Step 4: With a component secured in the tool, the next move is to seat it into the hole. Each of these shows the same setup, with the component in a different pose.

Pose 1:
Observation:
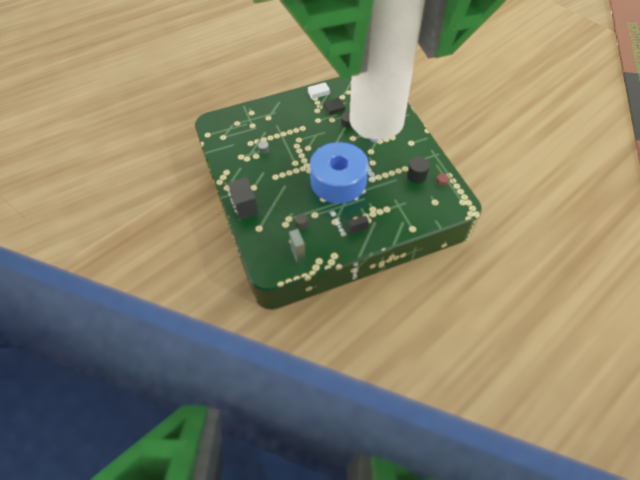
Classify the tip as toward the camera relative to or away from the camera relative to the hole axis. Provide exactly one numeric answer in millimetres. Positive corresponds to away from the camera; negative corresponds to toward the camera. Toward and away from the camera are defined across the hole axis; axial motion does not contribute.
5.3
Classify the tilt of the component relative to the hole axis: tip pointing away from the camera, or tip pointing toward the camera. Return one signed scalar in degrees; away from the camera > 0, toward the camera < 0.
0.0
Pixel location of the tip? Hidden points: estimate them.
(374,138)
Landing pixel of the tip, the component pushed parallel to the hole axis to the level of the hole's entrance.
(373,151)

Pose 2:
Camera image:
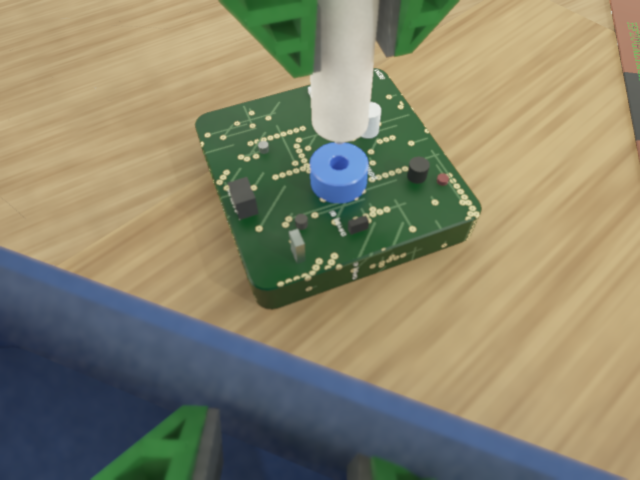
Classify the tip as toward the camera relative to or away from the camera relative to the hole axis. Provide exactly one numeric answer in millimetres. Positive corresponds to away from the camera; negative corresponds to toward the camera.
0.0
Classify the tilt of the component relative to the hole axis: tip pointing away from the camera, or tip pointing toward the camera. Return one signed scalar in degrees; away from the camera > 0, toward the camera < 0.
0.0
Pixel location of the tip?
(339,140)
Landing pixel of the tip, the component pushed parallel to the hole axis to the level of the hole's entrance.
(339,162)

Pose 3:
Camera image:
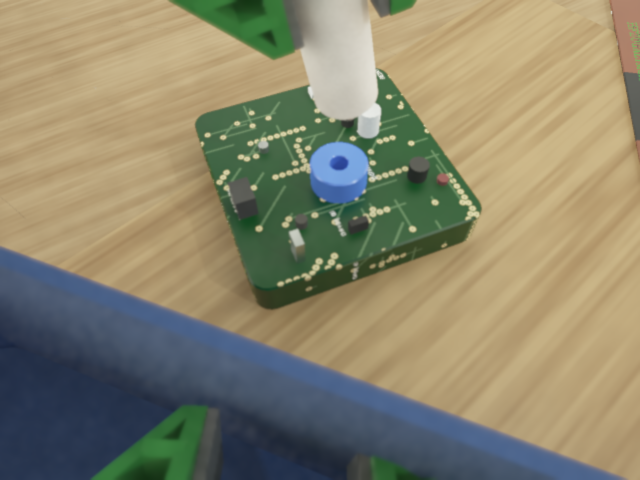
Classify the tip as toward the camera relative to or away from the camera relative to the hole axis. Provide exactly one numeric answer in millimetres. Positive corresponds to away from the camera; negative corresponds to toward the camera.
-5.8
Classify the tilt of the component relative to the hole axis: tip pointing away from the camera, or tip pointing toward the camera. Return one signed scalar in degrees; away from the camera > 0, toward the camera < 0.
6.5
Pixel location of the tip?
(349,115)
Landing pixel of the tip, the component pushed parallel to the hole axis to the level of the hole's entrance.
(346,178)

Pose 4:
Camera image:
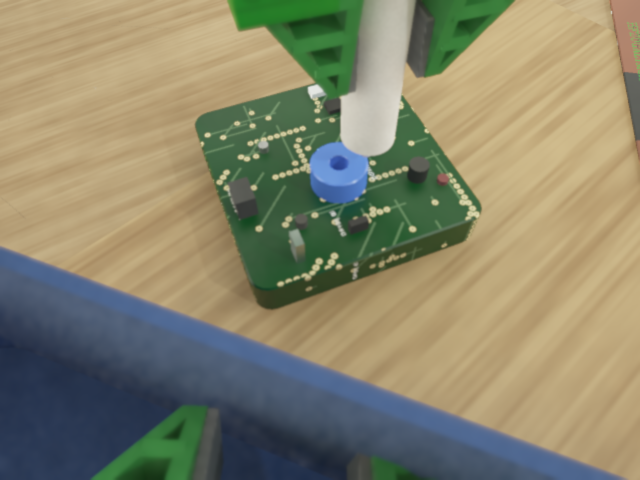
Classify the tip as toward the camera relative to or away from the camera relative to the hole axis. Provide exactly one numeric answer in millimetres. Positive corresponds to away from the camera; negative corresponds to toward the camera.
1.6
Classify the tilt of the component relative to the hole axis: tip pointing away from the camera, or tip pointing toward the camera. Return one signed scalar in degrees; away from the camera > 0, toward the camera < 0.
0.0
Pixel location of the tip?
(365,153)
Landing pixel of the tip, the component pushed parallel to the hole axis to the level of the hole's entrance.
(365,159)

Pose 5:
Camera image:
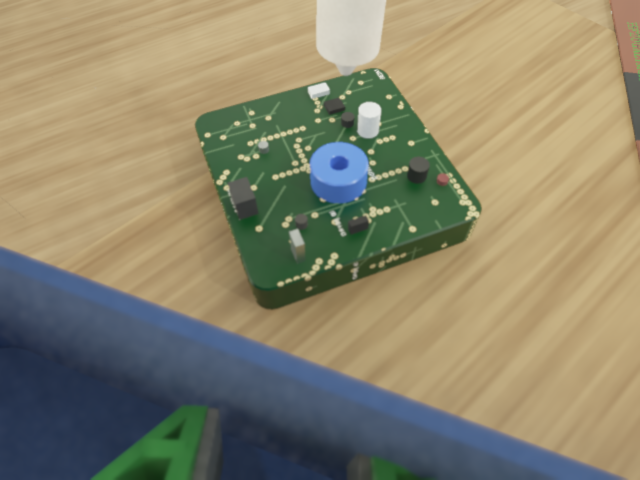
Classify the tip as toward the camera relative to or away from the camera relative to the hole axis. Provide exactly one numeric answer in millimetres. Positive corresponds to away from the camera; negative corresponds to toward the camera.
3.7
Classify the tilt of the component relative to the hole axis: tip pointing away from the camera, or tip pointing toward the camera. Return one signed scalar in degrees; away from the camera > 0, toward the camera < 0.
-0.5
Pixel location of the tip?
(345,71)
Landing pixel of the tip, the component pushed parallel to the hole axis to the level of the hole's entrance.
(342,153)

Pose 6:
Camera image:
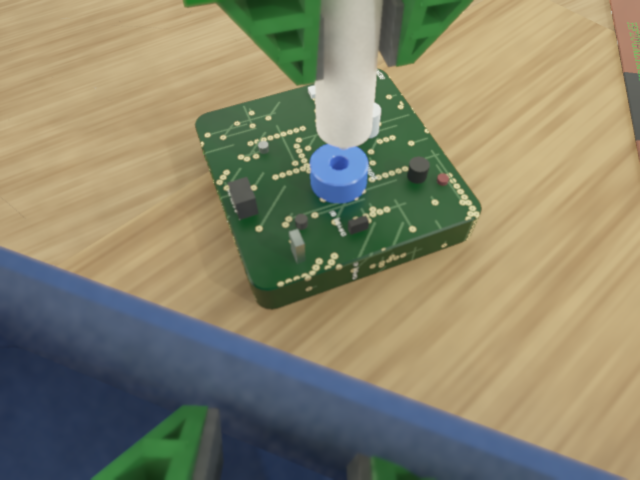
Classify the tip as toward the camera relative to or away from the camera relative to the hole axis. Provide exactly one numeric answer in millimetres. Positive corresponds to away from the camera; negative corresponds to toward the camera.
0.3
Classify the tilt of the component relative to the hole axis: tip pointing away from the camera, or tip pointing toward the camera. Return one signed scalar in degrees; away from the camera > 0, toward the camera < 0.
0.2
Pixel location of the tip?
(343,146)
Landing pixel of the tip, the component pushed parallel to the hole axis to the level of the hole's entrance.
(343,161)

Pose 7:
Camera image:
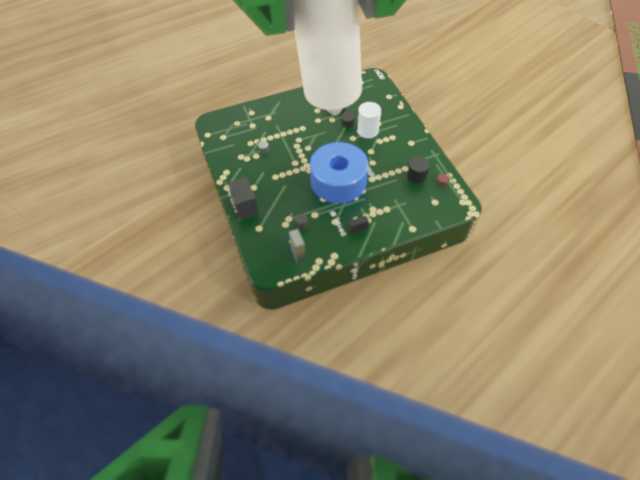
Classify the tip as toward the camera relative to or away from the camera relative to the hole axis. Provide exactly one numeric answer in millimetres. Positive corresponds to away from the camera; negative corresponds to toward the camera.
4.0
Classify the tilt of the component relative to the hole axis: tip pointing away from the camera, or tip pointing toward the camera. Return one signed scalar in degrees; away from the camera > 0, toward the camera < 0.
-0.1
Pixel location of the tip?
(335,111)
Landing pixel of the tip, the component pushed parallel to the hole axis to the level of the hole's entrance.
(334,152)

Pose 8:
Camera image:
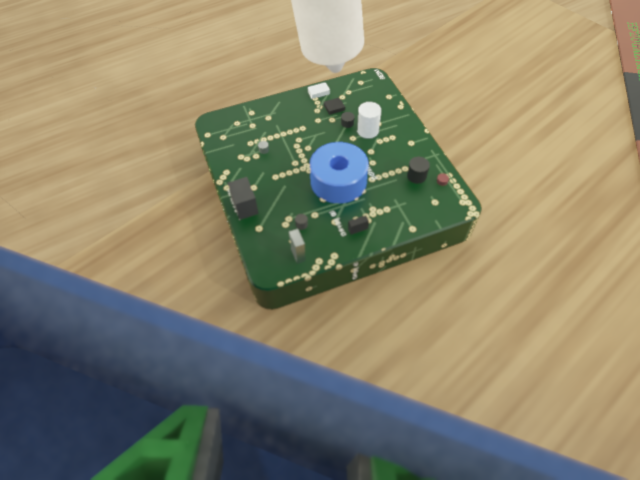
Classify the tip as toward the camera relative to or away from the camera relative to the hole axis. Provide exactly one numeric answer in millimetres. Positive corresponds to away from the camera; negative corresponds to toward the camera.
3.7
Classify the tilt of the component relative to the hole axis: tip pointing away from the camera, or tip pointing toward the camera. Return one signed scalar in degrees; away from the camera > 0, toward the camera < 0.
1.9
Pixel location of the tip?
(335,68)
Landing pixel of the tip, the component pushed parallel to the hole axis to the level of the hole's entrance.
(334,153)
